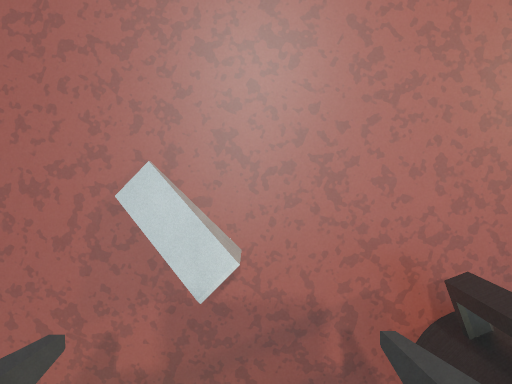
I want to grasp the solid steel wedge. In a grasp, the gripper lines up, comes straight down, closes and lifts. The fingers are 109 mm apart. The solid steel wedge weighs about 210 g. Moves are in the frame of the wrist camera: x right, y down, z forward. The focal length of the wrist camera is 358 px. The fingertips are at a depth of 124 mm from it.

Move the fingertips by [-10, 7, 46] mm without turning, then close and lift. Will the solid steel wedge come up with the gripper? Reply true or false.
false

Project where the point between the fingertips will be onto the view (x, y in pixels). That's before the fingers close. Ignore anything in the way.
[212, 313]

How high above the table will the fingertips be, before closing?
18 mm

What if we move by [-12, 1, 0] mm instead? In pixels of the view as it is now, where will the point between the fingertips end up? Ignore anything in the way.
[187, 341]
